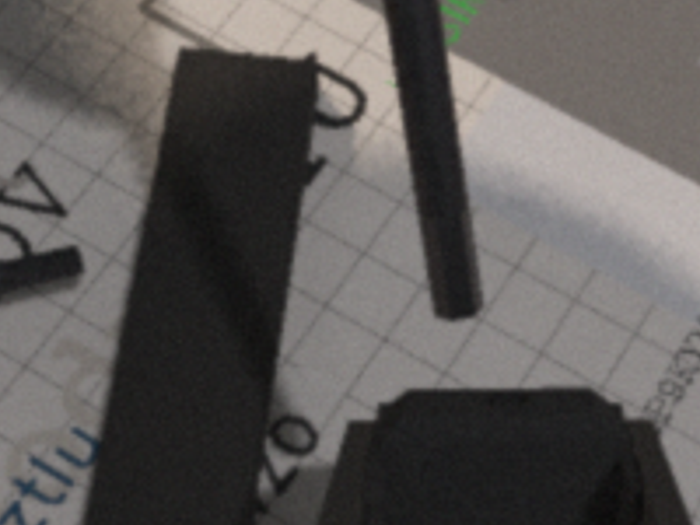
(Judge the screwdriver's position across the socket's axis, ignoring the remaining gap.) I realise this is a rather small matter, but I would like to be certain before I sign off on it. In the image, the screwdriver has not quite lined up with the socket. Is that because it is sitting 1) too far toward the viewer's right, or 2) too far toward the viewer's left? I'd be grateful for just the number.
2
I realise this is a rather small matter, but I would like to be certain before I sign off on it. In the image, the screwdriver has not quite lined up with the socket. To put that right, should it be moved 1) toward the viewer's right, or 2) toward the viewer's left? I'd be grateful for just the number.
1
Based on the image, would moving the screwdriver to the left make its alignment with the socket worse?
Yes
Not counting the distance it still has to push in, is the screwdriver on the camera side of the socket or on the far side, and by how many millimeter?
On the camera side, 10.8 mm.
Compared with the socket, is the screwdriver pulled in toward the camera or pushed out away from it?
Pulled in
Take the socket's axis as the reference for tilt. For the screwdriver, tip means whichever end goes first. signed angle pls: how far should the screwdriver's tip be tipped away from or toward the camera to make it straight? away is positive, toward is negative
-4.4°
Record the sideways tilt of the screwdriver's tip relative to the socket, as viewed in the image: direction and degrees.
Right, 7.7°
